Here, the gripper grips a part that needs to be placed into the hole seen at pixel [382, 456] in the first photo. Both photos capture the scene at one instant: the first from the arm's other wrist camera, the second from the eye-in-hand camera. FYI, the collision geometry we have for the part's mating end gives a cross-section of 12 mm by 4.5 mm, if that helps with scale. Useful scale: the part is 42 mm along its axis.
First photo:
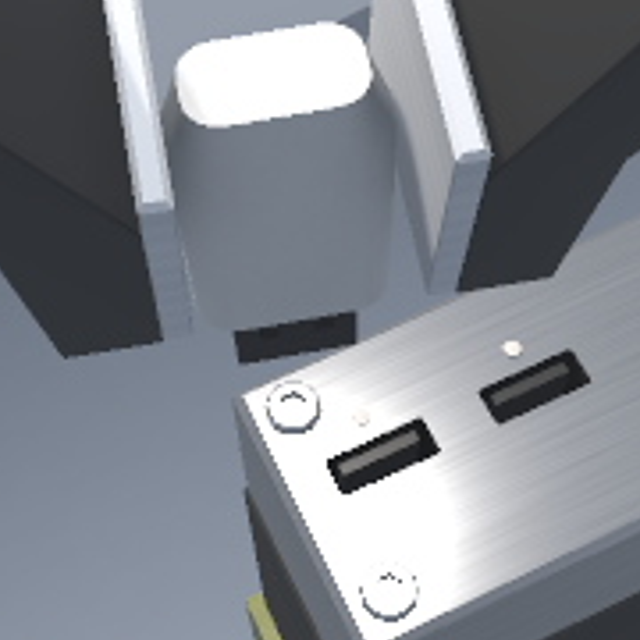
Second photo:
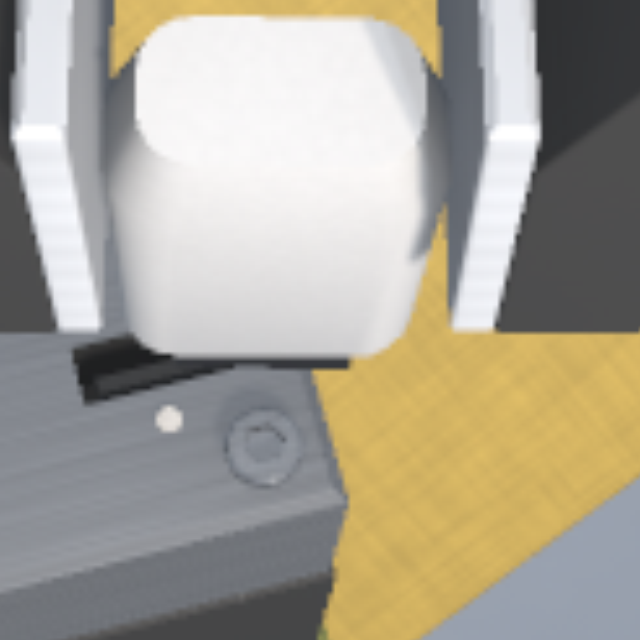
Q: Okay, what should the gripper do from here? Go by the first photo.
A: Twist the part 15° counterclockwise, as seen from its tail end. Move the part 9.0 mm right and 3.6 mm closer to the camera. Then slide it straight in.
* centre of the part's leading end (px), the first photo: (294, 336)
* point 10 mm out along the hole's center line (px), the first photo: (383, 420)
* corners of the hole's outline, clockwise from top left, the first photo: (323, 461), (421, 416), (442, 452), (342, 498)
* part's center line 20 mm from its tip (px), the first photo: (285, 230)
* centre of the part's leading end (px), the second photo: (262, 337)
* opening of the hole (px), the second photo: (153, 358)
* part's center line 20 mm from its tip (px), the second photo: (269, 240)
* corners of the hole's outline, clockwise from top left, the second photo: (70, 348), (221, 310), (237, 368), (84, 406)
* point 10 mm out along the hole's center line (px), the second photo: (149, 320)
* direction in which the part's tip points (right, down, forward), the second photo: [-0.03, 0.31, 0.95]
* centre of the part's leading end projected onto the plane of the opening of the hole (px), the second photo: (256, 421)
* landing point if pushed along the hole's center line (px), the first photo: (302, 428)
